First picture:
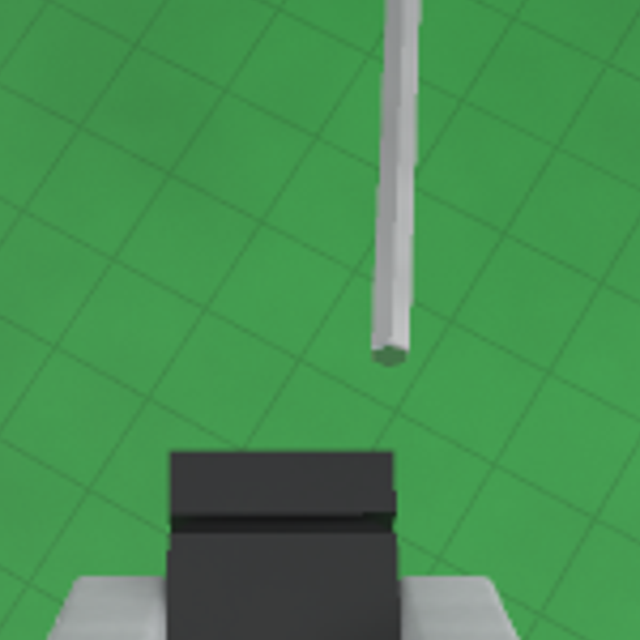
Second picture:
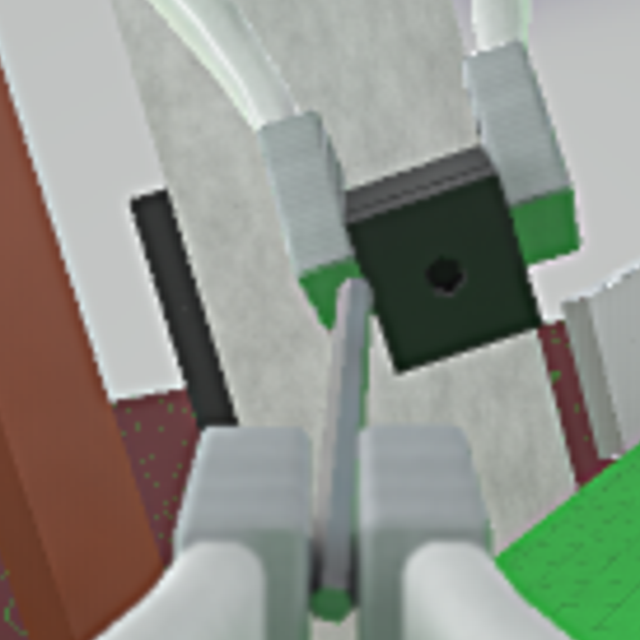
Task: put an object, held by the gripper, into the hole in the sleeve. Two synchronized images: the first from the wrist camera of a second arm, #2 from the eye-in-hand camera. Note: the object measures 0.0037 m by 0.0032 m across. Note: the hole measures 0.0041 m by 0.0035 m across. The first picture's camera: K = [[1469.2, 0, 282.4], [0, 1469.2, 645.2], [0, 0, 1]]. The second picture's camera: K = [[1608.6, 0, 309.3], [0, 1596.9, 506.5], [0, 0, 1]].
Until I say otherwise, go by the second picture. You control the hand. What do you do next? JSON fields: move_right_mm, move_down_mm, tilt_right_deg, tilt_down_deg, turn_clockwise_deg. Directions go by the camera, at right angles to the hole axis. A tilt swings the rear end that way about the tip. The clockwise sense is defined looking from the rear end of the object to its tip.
{"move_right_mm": 10.1, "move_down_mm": 0.8, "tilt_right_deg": 2, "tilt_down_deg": -7, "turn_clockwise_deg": 0}

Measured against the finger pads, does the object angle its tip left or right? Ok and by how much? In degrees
2 deg right

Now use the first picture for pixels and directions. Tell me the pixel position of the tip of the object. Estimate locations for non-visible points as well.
(389, 356)

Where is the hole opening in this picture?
(280, 500)

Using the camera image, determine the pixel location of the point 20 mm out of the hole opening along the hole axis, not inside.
(278, 295)

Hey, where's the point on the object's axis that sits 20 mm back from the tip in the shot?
(396, 175)

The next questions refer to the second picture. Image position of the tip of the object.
(355, 292)

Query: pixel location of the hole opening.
(445, 276)

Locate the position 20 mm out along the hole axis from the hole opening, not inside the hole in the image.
(457, 319)

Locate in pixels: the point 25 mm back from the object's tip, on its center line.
(348, 387)

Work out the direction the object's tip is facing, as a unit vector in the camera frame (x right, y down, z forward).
[0.05, -0.47, 0.88]

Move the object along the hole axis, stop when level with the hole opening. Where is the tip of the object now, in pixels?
(355, 269)

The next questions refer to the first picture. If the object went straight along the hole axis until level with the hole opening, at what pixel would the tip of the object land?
(394, 478)

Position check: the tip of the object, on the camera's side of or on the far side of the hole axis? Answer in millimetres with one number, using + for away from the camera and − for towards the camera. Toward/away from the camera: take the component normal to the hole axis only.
-3.5

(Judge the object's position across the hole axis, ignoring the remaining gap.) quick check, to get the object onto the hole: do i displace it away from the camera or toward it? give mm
away from the camera, 3.5 mm
